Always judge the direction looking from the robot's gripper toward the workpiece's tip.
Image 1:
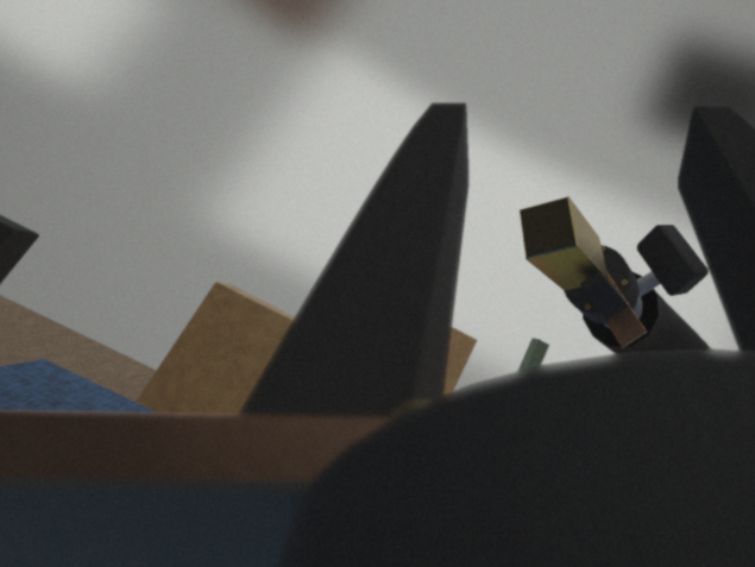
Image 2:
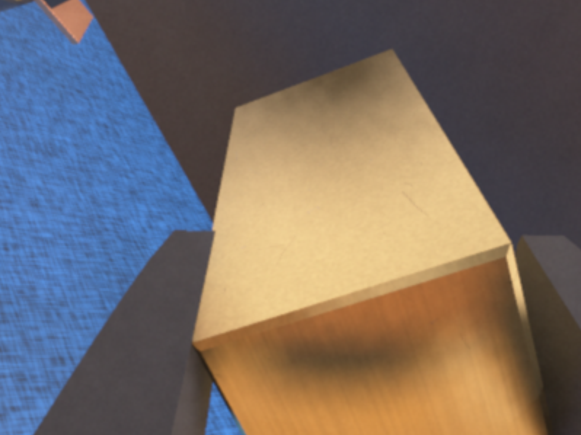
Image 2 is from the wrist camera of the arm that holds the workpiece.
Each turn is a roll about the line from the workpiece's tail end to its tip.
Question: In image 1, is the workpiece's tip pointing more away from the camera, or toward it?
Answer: Toward

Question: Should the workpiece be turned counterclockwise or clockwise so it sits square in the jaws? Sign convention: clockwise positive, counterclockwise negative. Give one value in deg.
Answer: 21
